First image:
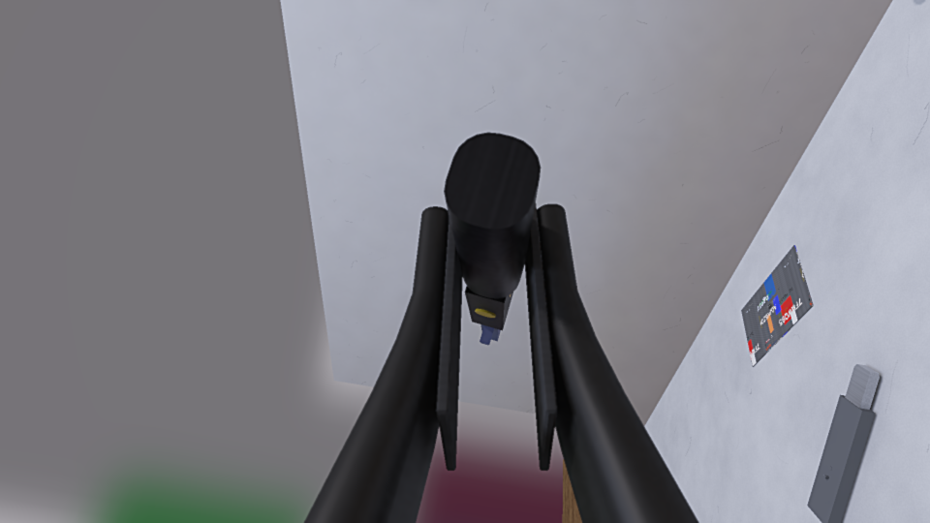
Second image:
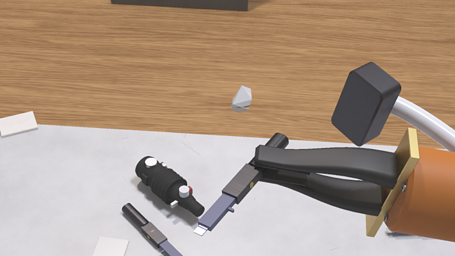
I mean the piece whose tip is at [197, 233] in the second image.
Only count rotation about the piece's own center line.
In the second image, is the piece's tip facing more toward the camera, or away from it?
Toward

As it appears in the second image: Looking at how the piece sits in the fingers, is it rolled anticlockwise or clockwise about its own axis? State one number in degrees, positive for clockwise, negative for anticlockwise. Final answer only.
-16.9

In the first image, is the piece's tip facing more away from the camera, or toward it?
Away
